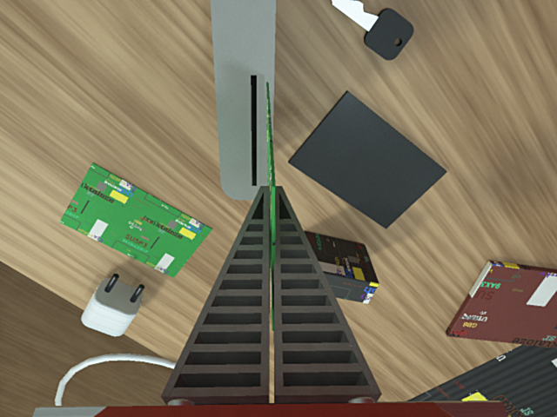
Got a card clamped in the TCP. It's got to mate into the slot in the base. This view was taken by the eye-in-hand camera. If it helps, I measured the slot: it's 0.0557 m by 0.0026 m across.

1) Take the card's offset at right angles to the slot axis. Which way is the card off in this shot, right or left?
It's off to the right.

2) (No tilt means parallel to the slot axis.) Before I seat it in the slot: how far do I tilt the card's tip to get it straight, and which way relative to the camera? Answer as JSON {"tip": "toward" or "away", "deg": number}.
{"tip": "away", "deg": 2}
